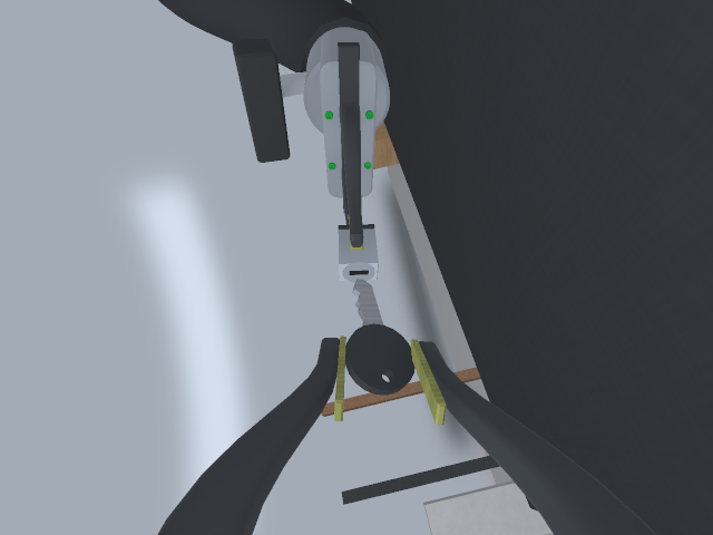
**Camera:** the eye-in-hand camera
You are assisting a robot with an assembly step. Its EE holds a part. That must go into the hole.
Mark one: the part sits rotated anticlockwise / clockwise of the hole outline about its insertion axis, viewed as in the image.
clockwise
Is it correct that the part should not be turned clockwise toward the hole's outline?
Yes
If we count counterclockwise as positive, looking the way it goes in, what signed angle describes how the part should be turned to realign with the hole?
18°
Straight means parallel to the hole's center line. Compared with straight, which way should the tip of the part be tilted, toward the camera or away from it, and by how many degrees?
Away from the camera, 2°
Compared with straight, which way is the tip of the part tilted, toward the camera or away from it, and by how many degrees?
Toward the camera, 2°
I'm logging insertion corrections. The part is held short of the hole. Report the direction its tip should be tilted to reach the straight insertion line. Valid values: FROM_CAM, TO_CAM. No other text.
FROM_CAM
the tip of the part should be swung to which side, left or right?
right
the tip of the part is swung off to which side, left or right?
left
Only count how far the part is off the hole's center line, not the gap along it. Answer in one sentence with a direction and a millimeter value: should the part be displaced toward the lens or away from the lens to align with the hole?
It should be displaced 12 mm away from the lens.
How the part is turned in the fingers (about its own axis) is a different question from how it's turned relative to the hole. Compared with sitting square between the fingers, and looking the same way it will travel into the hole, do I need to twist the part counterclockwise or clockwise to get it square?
counterclockwise
